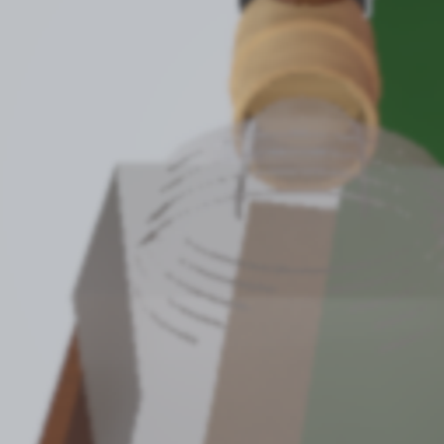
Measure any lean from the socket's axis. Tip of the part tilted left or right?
Right

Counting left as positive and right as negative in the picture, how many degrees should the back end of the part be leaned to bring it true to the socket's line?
-1.6°

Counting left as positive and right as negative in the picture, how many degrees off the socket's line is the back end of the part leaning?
1.6°

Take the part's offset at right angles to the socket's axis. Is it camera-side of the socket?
Yes.

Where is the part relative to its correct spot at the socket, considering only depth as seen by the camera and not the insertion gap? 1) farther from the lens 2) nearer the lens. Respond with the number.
2

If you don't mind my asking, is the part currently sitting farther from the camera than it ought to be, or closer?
closer
